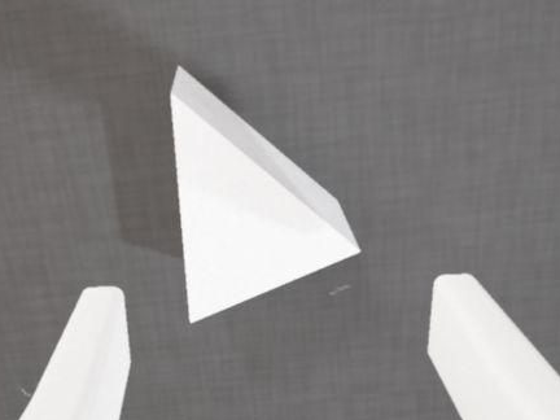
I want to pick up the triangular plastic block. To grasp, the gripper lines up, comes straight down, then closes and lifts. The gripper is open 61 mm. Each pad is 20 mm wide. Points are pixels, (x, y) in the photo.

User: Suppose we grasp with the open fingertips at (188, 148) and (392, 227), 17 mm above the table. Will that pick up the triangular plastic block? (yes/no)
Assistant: no
